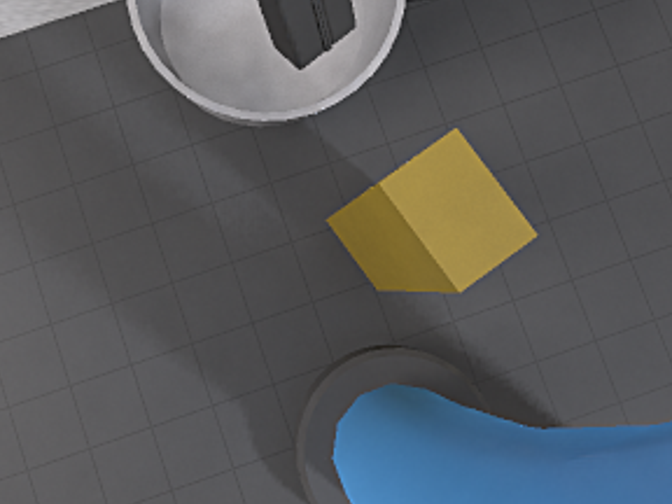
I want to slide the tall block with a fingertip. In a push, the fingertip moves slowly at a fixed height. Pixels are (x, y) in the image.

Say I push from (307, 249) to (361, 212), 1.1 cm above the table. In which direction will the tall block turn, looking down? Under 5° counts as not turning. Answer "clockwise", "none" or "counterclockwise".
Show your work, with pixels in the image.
In the image, it goes mostly right.
The center of mass is at (408, 225). Projected to the push's height, it's at (381, 234).
The push's line passes above the center of mass.
Pushing right, above the center of mass, turns it clockwise.
Answer: clockwise
